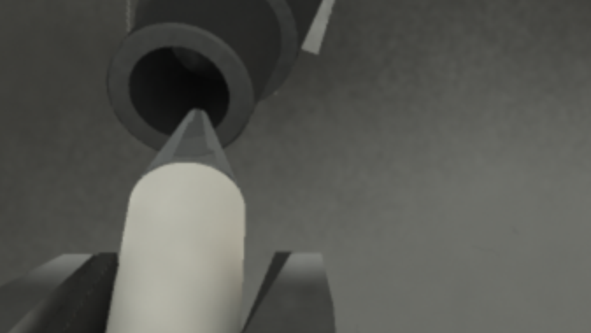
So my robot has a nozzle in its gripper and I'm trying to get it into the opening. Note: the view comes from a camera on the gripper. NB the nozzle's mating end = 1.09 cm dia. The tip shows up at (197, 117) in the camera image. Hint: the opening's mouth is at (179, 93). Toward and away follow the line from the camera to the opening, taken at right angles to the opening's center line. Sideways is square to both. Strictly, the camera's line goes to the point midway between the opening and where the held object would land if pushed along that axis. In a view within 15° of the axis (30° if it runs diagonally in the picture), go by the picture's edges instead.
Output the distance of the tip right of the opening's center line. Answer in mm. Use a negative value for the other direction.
3

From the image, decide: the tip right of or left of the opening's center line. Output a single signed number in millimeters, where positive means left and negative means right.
-3

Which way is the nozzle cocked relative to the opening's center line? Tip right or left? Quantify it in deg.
Left, 11°

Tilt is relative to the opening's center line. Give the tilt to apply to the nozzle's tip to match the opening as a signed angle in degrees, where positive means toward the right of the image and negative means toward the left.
+11°

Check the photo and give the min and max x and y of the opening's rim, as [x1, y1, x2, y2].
[128, 46, 229, 138]

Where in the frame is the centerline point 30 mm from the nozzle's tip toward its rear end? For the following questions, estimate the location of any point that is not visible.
(180, 273)

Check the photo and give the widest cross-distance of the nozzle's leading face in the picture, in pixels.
20 px

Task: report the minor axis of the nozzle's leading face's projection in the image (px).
17 px

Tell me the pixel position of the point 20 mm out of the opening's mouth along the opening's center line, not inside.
(130, 169)

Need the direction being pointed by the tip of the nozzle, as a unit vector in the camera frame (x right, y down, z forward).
[-0.18, -0.54, 0.82]

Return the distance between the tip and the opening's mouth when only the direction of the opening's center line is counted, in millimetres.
4 mm

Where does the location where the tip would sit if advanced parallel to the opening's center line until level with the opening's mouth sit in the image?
(205, 104)

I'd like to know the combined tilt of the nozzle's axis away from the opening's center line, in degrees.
11°
